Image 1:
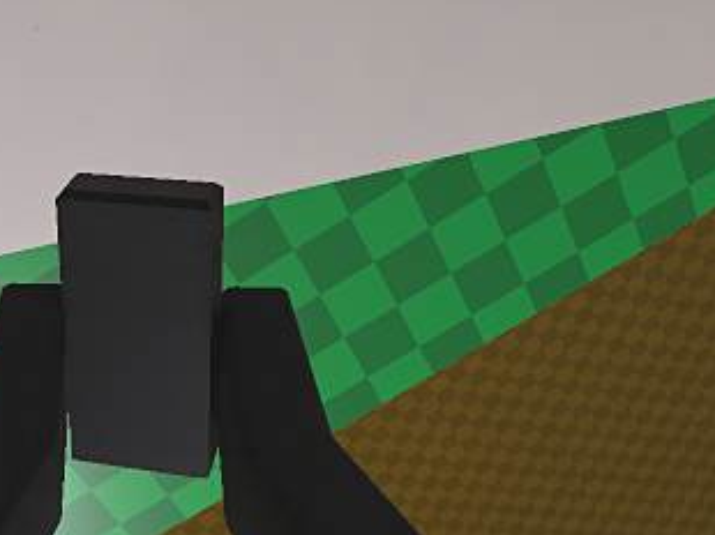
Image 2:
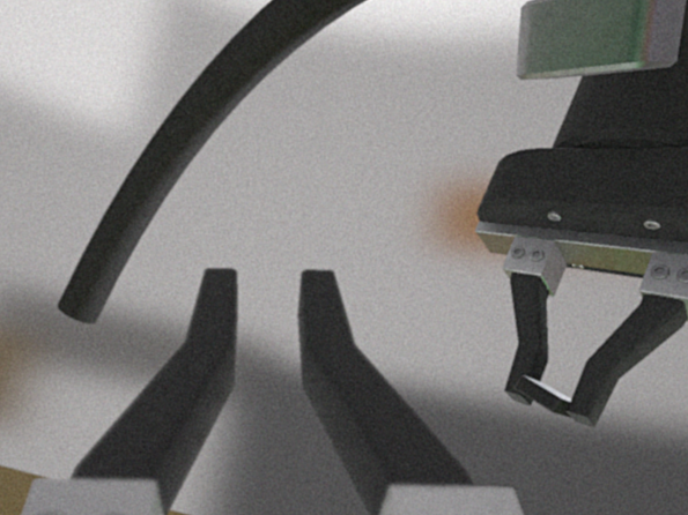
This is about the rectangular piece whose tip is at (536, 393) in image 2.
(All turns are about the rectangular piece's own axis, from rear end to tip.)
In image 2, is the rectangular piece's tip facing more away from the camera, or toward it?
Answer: Toward
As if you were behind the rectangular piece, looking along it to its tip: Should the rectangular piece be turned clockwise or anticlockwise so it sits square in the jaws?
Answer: Clockwise
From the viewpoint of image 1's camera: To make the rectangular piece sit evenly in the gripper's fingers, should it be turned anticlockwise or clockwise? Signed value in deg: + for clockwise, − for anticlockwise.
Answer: -15.0
